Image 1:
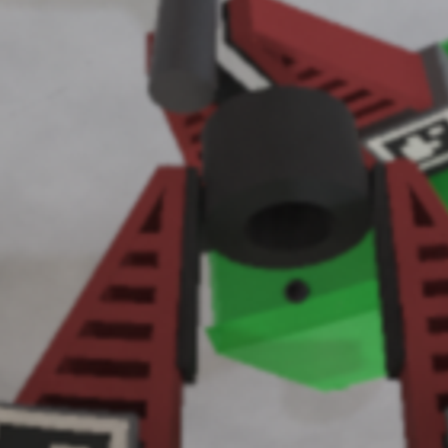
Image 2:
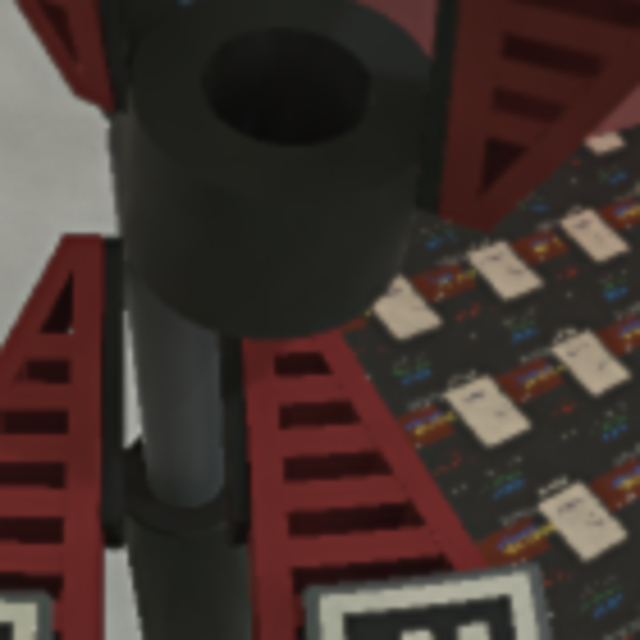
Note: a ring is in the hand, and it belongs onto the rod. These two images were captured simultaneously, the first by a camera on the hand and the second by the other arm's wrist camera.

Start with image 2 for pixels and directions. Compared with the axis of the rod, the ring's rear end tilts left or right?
Right
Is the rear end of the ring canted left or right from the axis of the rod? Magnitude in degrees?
Right, 5°
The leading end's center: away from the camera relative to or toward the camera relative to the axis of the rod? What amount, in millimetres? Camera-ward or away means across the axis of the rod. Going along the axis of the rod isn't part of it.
Toward, 12 mm
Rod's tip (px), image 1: (180, 92)
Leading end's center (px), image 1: (278, 135)
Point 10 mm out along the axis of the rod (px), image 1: (175, 152)
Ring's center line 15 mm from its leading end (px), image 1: (289, 224)
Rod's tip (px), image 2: (161, 134)
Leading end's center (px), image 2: (265, 229)
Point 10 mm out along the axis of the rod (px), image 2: (155, 48)
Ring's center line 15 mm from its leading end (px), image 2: (286, 89)
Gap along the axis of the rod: 2 mm
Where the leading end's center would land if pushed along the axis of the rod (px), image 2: (264, 245)
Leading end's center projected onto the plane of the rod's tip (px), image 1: (278, 124)
